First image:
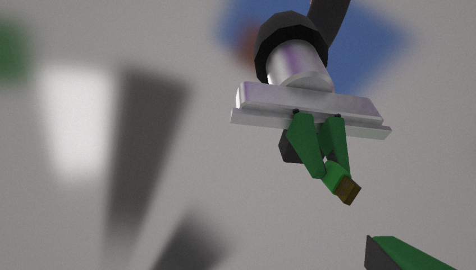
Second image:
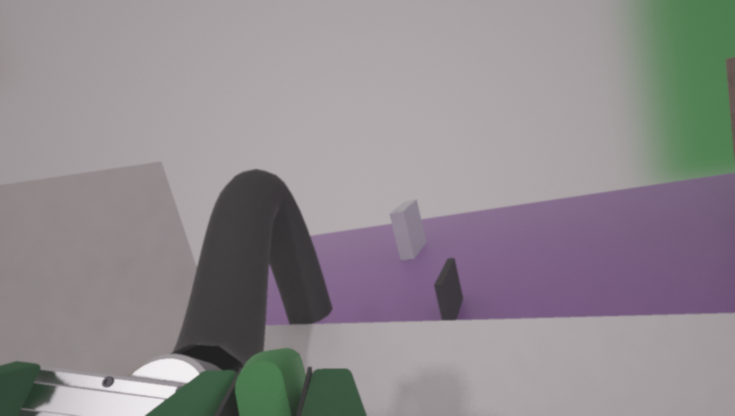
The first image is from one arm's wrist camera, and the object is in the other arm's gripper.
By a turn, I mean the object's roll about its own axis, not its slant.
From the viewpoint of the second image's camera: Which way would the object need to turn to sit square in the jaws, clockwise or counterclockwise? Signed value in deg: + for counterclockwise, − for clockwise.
-17
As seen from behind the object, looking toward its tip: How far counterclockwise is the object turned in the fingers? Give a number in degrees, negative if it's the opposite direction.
17
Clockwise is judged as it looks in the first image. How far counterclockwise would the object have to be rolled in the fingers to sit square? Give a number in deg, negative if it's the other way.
17
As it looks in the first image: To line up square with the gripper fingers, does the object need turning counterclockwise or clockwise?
counterclockwise
